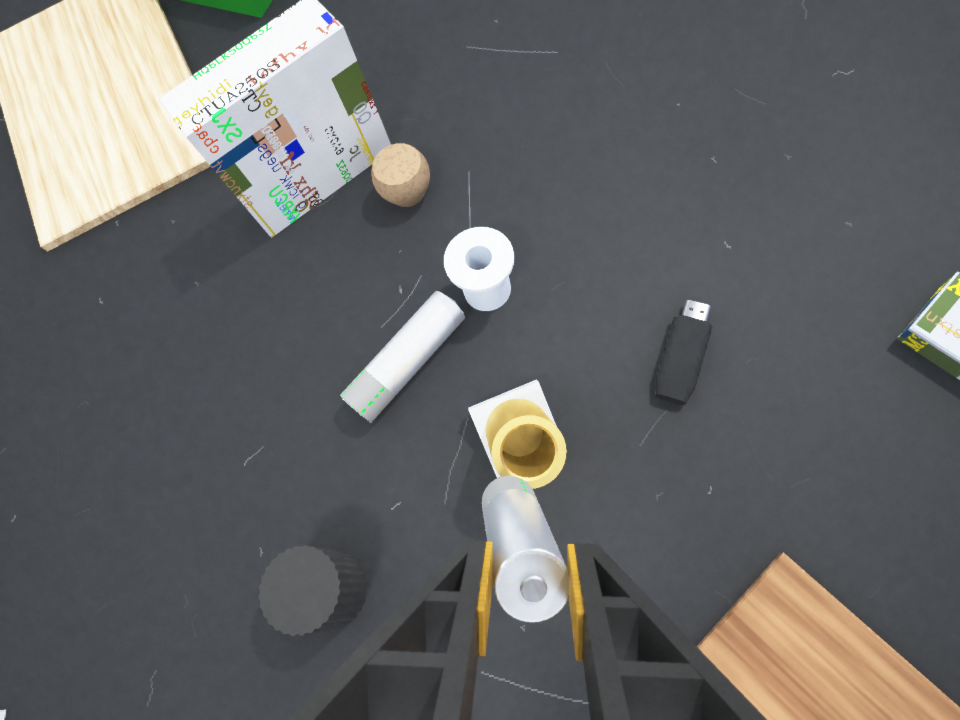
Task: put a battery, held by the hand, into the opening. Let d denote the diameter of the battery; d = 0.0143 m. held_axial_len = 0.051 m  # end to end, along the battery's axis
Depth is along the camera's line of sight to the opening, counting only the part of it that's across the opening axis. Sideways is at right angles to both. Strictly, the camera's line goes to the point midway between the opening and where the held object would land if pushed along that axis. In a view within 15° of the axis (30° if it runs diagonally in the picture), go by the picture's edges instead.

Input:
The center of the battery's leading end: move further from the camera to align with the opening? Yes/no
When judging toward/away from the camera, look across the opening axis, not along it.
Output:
no
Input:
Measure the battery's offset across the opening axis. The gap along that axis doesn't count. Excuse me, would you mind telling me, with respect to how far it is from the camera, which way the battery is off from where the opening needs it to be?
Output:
Too far from the camera
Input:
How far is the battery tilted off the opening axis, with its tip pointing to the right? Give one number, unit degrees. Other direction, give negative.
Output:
0
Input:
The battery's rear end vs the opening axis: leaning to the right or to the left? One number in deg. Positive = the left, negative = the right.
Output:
0
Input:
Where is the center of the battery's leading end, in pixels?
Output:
[508, 501]
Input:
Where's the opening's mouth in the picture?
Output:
[529, 452]
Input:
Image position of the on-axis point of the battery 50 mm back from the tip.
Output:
[533, 586]
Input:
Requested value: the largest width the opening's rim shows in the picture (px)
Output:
53 px
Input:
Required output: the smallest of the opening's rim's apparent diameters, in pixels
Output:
52 px
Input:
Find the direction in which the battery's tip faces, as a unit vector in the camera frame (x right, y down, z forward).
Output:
[-0.03, -0.10, 0.99]
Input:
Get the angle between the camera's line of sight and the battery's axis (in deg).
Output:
19°
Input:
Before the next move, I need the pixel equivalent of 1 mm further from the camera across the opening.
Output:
3.5
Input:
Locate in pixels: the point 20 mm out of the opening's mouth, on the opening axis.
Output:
[538, 471]
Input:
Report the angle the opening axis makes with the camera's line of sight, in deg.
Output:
15°
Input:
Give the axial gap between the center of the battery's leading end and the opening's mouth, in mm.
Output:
12.2 mm
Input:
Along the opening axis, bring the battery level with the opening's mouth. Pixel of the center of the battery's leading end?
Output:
[504, 488]
